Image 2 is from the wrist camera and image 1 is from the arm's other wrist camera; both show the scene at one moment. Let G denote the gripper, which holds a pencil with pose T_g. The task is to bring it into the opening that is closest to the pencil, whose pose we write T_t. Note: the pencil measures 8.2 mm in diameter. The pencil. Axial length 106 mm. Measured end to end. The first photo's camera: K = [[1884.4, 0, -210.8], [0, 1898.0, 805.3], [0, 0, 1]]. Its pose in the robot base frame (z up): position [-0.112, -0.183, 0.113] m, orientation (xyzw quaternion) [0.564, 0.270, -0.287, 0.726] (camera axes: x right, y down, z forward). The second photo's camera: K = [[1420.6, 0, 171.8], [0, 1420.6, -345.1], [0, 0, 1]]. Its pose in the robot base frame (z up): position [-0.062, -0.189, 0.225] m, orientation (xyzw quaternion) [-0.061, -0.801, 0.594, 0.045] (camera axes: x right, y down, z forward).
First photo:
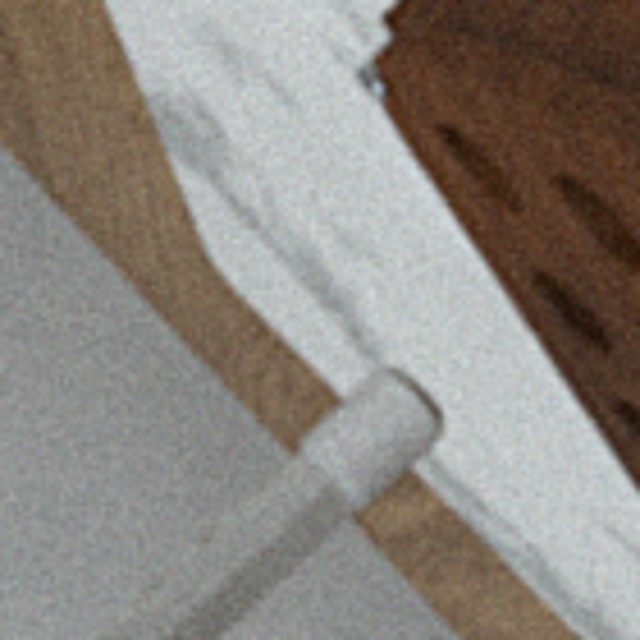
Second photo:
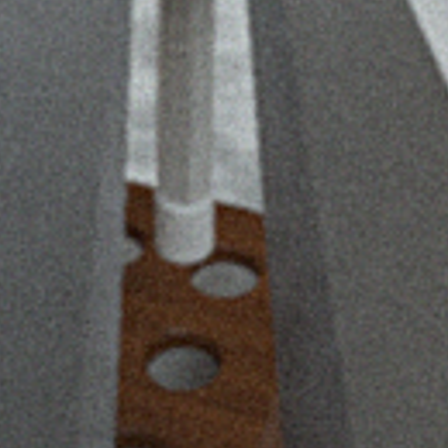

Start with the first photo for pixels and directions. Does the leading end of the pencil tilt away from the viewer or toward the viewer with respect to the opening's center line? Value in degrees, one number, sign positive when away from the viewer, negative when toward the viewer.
3
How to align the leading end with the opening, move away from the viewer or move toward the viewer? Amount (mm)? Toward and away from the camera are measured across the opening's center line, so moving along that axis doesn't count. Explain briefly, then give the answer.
The first photo: leading end at [418, 394], opening at [600, 227]
The second photo: leading end at [184, 247], opening at [183, 358]
Let g be the gap along the axis, d the offset away from the first photo's camera, and s the offset downward in the first photo
s ≈ 0.2 mm
In the first photo it looks 19.1 mm out along the axis: 0.97 g + 0.26 d = 19.1
In the second photo it looks 14.1 mm out along the axis: 0.73 g + 0.65 d - 0.2 s = 14.1
Solving: g = 19.8 mm, d = -0.5 mm
Answer: away, 0.5 mm
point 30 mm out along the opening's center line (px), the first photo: [326, 475]
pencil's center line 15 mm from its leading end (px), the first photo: [287, 516]
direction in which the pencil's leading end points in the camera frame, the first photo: [0.72, -0.68, -0.16]
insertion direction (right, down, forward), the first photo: [0.72, -0.66, -0.22]
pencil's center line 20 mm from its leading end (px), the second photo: [184, 131]
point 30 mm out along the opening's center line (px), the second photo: [184, 184]
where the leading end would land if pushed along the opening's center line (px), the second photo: [183, 361]
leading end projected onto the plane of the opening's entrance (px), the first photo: [603, 226]
